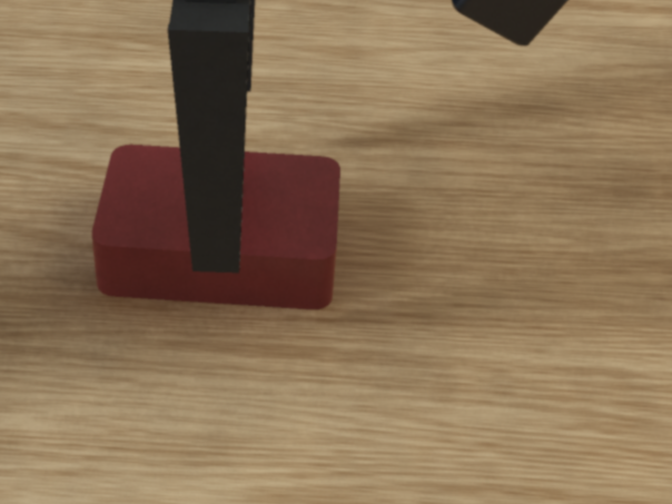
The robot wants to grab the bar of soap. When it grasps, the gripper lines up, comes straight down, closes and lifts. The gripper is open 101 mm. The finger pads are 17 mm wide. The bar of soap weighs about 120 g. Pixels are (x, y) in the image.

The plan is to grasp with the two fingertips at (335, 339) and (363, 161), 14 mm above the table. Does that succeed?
No
